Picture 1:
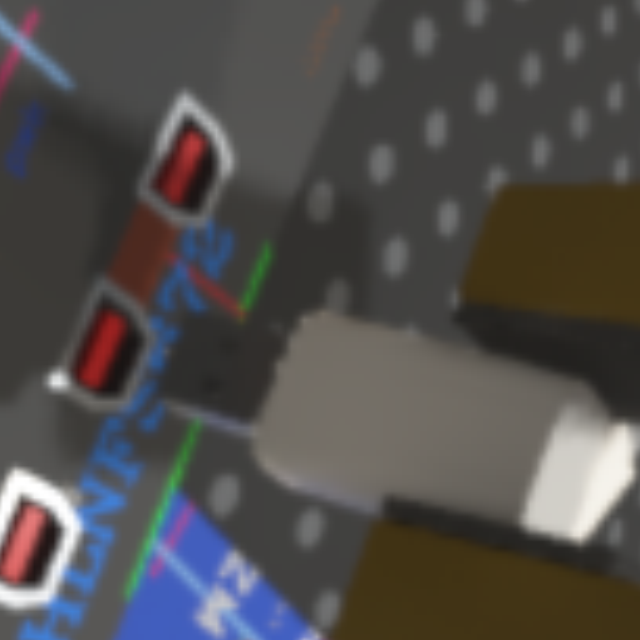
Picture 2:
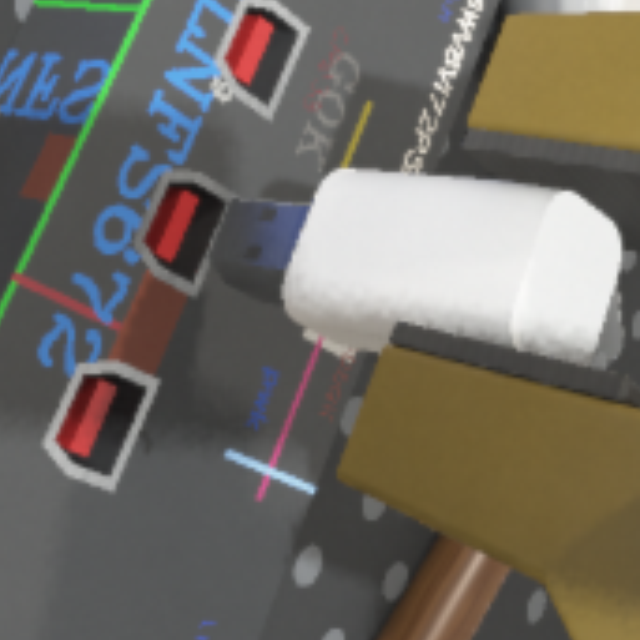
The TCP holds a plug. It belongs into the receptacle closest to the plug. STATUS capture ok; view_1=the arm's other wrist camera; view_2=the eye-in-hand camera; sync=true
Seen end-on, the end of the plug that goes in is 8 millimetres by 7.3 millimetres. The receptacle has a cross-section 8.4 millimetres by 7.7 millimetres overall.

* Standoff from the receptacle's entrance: 9.1 mm
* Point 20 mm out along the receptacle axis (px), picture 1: (281, 393)

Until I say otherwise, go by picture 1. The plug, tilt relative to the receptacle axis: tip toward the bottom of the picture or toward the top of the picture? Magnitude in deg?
2.6° up

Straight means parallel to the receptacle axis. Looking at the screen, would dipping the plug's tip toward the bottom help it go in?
Yes

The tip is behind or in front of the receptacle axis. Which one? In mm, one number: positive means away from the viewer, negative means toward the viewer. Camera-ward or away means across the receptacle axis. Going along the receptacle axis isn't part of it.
0.7
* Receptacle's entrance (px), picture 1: (109, 351)
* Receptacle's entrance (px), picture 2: (183, 227)

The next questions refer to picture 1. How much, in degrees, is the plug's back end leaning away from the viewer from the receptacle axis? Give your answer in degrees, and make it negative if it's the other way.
4.7

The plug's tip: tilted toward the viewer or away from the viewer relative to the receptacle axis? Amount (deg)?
4.7° toward
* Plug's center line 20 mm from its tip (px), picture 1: (386, 424)
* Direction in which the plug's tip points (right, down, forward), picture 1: [-0.87, -0.18, 0.45]
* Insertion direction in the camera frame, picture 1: [-0.85, -0.12, 0.52]
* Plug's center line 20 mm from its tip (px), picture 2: (411, 266)
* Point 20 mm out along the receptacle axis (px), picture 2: (344, 259)
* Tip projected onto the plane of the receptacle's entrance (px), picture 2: (177, 229)
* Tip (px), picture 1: (188, 366)
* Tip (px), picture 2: (246, 244)
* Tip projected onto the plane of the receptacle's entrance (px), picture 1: (115, 349)
